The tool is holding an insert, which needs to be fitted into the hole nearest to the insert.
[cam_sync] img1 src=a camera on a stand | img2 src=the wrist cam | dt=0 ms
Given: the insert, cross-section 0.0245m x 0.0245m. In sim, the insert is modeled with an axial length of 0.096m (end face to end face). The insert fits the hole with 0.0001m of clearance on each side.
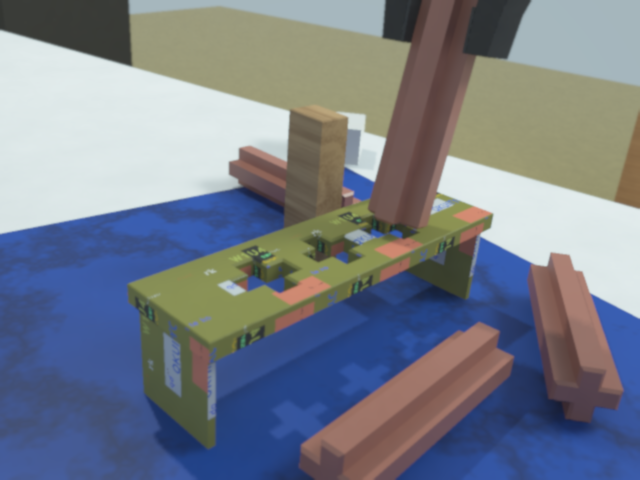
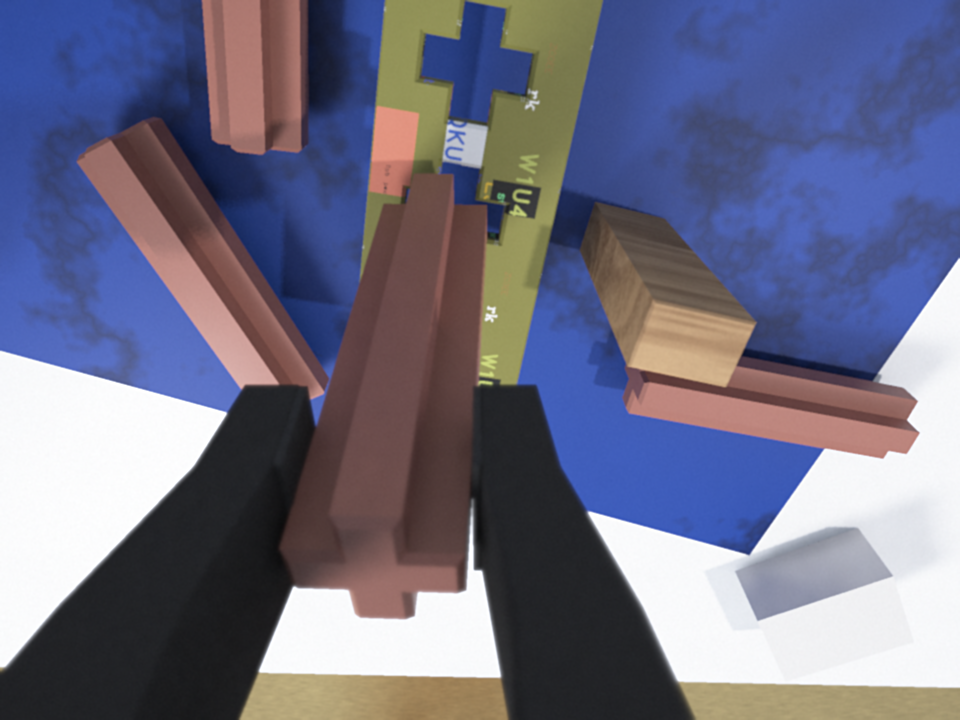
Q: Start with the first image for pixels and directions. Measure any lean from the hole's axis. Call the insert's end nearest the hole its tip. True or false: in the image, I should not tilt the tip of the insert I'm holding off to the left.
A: True
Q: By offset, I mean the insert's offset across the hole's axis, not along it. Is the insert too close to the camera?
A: Yes.
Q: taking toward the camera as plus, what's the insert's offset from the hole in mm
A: +2 mm
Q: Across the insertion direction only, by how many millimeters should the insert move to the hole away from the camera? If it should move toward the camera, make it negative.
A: +2 mm
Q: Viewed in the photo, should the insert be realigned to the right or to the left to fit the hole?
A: Left
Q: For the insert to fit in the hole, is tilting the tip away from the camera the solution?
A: Yes
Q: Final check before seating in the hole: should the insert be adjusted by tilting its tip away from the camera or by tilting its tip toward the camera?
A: It should be adjusted by tilting its tip 11° away from the camera.
